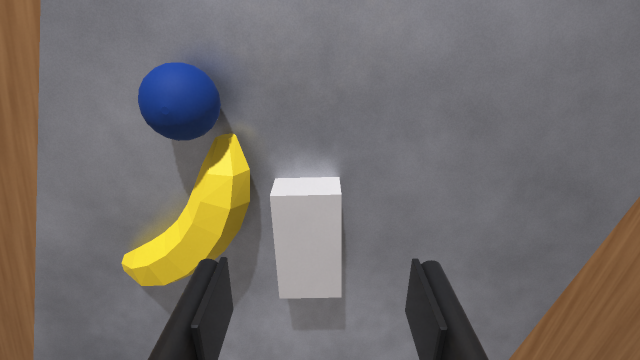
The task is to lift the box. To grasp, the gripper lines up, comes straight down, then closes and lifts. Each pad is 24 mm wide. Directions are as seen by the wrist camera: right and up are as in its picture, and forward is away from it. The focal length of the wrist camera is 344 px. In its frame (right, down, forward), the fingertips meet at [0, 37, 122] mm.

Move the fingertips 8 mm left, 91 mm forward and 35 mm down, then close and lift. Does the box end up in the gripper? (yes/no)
yes

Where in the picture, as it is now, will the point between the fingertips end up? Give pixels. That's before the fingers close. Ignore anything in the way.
[306, 295]

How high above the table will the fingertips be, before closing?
15 mm
